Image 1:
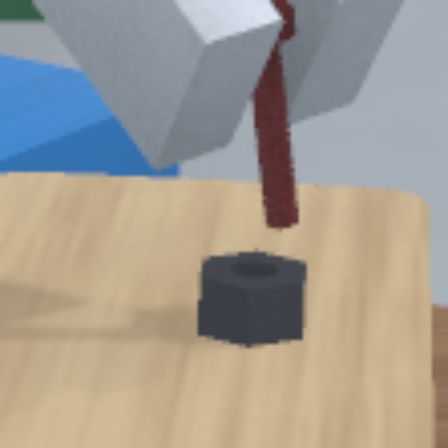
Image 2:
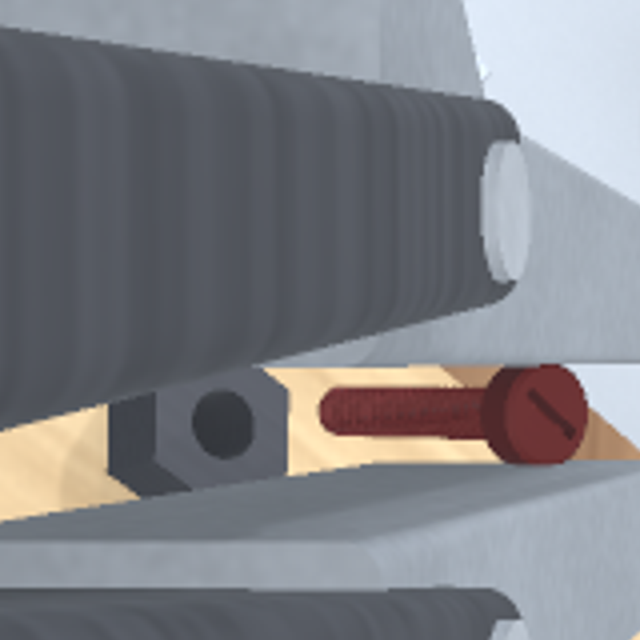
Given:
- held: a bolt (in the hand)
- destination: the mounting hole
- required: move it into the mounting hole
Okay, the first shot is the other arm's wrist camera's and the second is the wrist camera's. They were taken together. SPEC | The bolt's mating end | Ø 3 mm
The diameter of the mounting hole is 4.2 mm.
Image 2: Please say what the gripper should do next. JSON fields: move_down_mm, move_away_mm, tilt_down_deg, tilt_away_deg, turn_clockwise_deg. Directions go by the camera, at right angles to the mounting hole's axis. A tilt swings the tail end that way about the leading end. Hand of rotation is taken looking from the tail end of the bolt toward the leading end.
{"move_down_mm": -1.0, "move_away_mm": -4.1, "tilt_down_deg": -9, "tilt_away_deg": 2, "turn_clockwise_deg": 0}
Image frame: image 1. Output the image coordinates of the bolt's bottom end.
(282, 222)
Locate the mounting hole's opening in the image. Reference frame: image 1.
(253, 269)
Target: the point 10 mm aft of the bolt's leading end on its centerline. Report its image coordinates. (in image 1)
(270, 114)
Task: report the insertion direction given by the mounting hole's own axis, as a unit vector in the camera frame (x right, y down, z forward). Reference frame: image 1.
[-0.07, 0.96, 0.28]
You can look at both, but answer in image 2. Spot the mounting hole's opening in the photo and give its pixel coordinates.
(223, 424)
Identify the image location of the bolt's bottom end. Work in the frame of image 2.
(337, 411)
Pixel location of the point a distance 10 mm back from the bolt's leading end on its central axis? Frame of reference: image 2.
(441, 412)
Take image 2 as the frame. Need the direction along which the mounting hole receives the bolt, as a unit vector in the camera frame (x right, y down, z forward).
[-0.73, 0.18, 0.67]
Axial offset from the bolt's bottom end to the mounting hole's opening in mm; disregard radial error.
5.6 mm
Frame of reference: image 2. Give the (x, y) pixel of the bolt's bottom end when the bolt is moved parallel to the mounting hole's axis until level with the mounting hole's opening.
(284, 425)
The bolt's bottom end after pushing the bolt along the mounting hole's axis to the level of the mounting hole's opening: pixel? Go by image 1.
(279, 284)
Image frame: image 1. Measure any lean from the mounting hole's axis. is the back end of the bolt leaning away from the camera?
no
